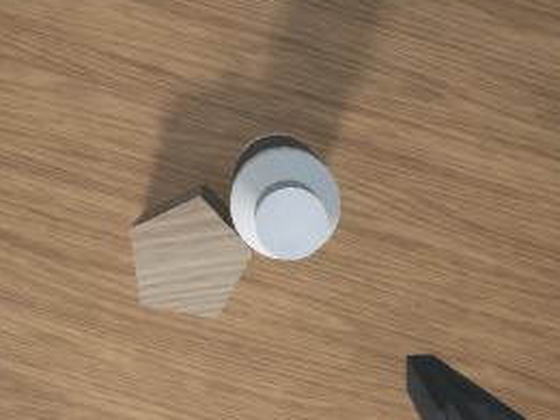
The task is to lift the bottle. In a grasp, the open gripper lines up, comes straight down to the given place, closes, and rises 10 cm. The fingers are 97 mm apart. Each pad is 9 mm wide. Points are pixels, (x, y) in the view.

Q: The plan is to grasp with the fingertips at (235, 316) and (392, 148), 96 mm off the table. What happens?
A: It slips out of the fingers as they lift.
